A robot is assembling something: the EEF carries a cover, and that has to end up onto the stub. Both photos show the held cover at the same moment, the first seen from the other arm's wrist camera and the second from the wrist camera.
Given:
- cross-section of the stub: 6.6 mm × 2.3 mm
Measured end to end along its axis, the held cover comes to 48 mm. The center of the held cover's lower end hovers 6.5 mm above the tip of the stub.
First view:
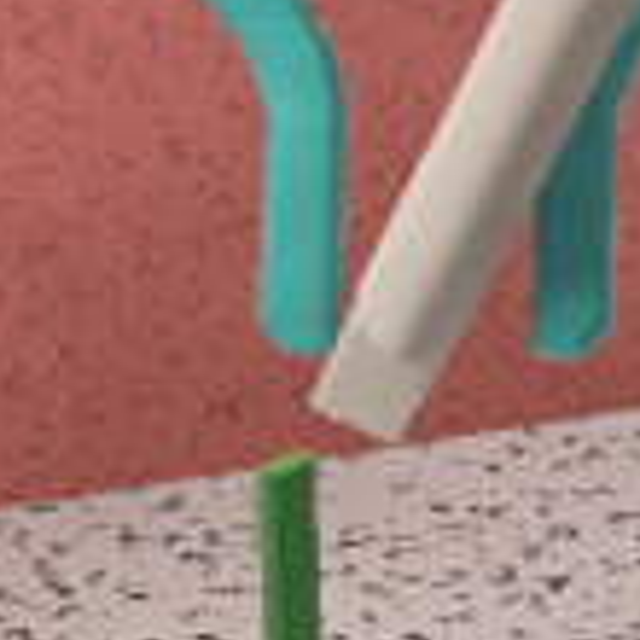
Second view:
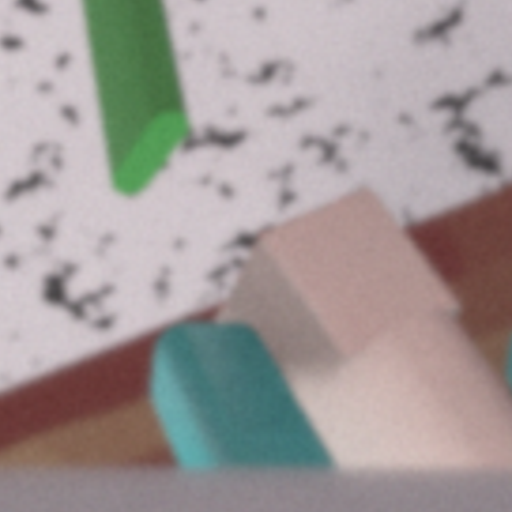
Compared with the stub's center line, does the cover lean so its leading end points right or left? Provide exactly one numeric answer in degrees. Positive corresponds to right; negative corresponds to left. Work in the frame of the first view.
-24

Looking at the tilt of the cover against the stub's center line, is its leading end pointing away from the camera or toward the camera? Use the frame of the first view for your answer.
Away

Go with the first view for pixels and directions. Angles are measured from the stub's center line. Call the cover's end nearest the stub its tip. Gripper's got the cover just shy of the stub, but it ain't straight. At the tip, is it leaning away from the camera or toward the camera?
Away

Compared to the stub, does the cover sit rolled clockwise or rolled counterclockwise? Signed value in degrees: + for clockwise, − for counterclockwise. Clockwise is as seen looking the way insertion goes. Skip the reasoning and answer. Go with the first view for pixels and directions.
-22

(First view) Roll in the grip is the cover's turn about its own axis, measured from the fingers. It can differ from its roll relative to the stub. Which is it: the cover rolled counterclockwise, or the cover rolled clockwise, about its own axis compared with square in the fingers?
Clockwise

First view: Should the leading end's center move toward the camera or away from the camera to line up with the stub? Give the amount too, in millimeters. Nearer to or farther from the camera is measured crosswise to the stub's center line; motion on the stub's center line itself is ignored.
Away, 3.4 mm
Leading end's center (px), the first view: (368, 390)
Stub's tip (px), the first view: (286, 463)
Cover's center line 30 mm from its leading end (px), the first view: (536, 65)
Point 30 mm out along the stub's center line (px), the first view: (271, 76)
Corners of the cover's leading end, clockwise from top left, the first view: (340, 332), (427, 374), (398, 451), (307, 407)
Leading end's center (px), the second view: (283, 263)
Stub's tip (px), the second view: (150, 154)
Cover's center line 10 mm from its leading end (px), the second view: (386, 409)
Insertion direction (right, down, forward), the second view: [0.00, -0.76, 0.65]
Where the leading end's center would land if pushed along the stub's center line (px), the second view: (264, 183)
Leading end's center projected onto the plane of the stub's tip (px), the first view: (371, 473)
